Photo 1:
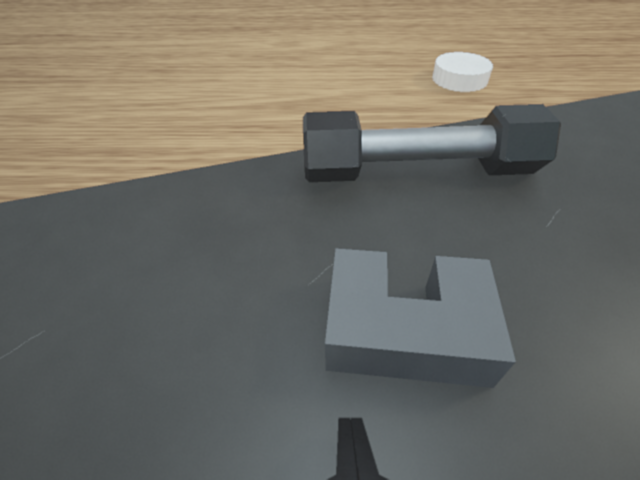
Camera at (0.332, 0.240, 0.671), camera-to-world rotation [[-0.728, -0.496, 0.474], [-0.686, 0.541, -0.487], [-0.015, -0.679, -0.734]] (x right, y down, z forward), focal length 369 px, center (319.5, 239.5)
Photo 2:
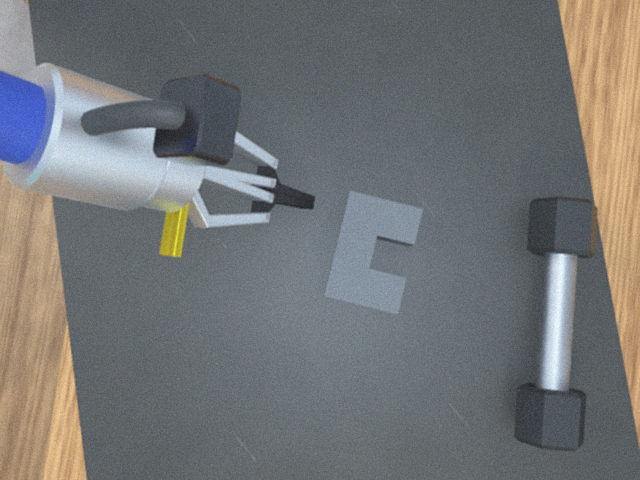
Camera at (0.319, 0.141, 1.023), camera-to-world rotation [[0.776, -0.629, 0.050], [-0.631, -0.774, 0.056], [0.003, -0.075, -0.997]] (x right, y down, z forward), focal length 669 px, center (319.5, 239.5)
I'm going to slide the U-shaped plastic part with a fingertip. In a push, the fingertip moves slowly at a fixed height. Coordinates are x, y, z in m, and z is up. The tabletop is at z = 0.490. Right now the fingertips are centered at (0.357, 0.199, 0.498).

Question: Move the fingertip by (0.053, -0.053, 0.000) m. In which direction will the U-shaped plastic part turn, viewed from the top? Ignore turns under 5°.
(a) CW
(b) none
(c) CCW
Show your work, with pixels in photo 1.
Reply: The push goes from (350, 432) to (338, 289).
In photo 1, it goes mostly up.
The center of mass is at (409, 318). Projected to the push's height, it's at (407, 324).
The push's line passes left of the center of mass.
Pushing up, left of the center of mass, turns it clockwise.
Answer: a

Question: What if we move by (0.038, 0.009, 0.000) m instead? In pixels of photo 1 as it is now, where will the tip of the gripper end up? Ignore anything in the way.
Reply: (275, 388)

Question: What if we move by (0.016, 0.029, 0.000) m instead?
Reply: (275, 460)

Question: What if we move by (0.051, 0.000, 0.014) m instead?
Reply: (267, 342)
